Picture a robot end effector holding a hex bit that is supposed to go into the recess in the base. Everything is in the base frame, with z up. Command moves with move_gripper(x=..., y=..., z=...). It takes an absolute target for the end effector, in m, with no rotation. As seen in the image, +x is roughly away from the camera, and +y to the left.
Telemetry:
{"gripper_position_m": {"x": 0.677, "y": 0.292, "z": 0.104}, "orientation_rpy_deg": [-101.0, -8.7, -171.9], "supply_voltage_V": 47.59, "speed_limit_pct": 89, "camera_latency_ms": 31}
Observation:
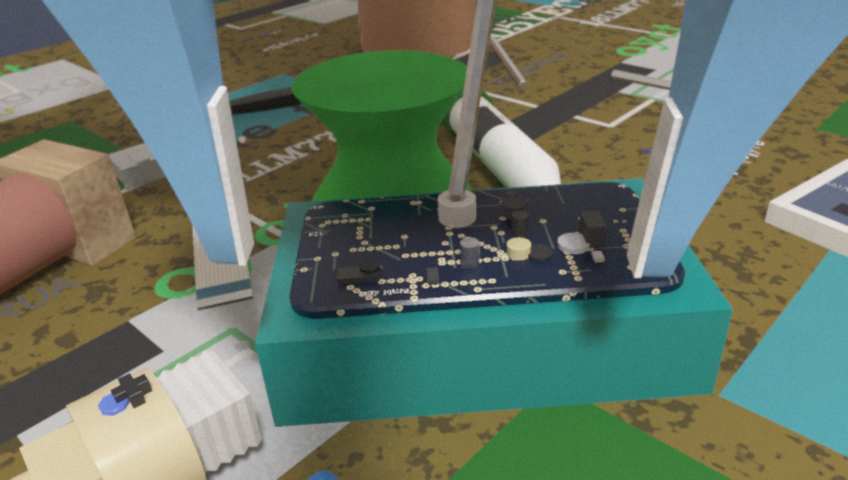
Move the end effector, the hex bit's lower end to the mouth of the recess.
move_gripper(x=0.677, y=0.292, z=0.103)
